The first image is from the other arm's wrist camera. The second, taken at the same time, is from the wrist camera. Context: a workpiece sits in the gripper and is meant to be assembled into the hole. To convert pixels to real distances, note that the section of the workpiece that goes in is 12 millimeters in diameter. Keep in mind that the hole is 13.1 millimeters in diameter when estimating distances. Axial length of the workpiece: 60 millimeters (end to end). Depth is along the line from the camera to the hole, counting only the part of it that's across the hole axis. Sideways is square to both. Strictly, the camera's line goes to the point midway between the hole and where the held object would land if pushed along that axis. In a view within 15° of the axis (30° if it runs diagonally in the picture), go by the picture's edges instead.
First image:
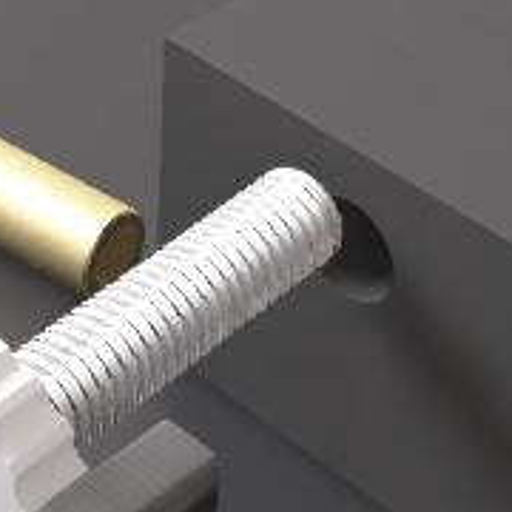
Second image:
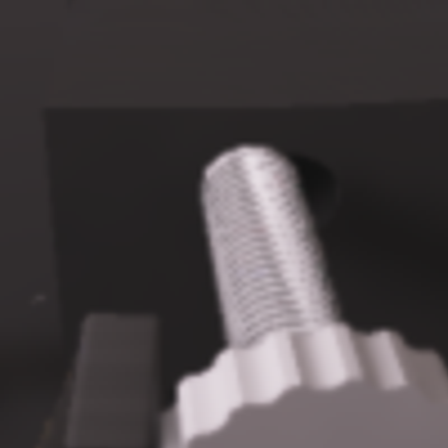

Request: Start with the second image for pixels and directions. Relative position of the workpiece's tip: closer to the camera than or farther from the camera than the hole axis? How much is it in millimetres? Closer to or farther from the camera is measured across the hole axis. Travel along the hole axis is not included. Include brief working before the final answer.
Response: The second image: tip at (250,185), hole at (287,196)
The first image: tip at (301,214), hole at (348,248)
Let g be the gap along the axis, d the offset away from the second image's camera, and s the offset to the right in the second image
s ≈ -4.6 mm
In the second image it looks -1.7 mm out along the axis: 0.54 g + 0.84 d + 0.02 s = -1.7
In the first image it looks 2.3 mm out along the axis: 0.79 g + 0.48 d - 0.38 s = 2.3
Solving: g = 3.1 mm, d = -3.9 mm
=> 3.9 mm closer
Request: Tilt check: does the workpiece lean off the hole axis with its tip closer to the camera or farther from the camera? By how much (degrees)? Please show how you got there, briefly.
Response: If it were straight, the workpiece would be seen about 32° from end-on
It's seen about 30° from end-on
Its rear end leans 32 - 30 = 2° closer to the camera, so its tip points farther from the camera
=> 2 degrees farther
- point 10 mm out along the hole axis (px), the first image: (288,288)
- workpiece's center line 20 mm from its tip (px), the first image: (189,296)
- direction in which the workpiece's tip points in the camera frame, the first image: [0.67, -0.33, 0.67]
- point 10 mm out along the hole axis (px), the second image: (290,239)
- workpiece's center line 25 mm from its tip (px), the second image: (275,293)
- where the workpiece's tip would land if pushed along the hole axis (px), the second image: (250,173)
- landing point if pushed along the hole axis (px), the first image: (319,202)
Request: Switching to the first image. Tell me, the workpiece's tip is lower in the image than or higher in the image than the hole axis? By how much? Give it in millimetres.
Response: 6.0 mm higher
